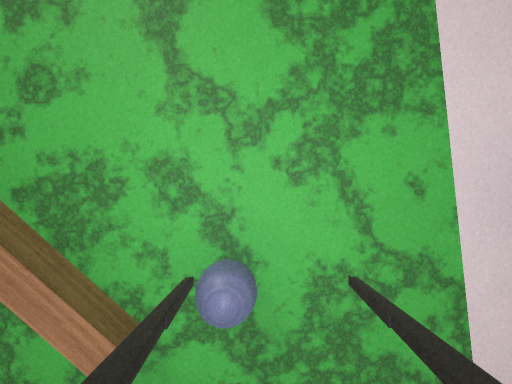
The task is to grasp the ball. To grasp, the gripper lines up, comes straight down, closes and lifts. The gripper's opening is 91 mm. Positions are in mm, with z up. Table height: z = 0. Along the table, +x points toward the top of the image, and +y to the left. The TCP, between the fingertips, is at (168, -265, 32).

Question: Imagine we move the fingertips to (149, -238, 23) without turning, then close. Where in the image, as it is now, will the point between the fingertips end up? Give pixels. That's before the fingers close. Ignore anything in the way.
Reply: (227, 303)

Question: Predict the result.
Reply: It's held firmly, and lifts cleanly.

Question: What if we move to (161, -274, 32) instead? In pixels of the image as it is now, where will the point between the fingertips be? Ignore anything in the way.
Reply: (287, 292)
